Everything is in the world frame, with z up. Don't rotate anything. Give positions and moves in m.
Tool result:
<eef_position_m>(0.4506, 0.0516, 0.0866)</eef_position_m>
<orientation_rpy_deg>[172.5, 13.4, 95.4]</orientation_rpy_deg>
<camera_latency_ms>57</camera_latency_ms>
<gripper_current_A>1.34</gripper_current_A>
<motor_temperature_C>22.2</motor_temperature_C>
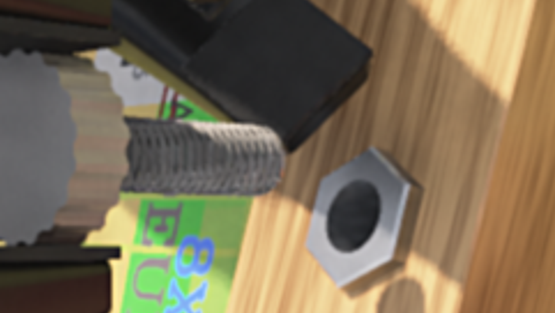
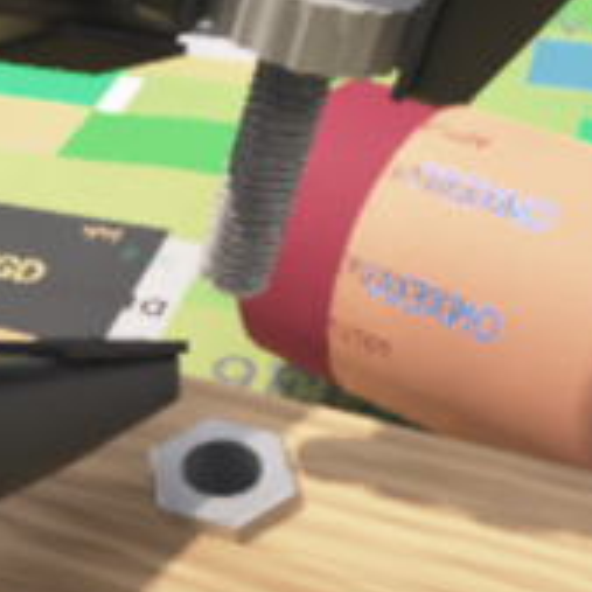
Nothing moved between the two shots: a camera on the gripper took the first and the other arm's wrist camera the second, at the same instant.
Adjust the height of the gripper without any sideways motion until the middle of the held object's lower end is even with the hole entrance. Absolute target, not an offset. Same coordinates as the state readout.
(0.4506, 0.0516, 0.0651)
